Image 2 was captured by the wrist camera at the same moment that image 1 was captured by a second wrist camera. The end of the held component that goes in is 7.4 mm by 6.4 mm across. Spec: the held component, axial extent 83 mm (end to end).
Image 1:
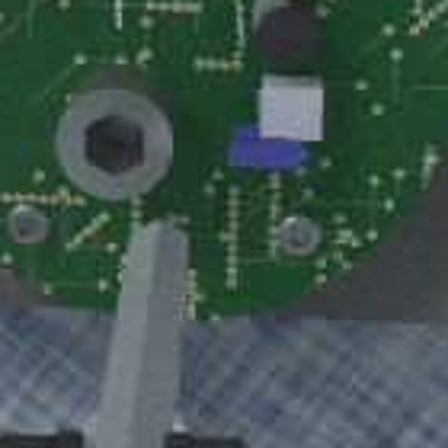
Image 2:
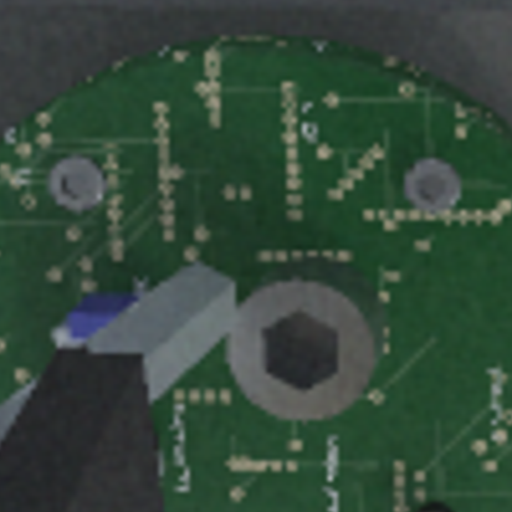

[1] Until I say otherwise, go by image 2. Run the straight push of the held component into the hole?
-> Not yet. Swing the held component's rear end 3° down in the image, pivoting on its leading end. Shift the held component 6.3 mm right and 7.7 mm down in the image. Then guide it straight in.
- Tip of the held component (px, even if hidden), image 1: (159, 248)
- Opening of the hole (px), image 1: (114, 144)
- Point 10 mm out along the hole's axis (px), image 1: (103, 174)
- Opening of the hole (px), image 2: (300, 351)
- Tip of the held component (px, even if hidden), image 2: (201, 301)
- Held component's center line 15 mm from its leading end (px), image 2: (158, 337)
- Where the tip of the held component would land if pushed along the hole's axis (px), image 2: (226, 271)
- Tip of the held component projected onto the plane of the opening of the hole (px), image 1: (168, 208)
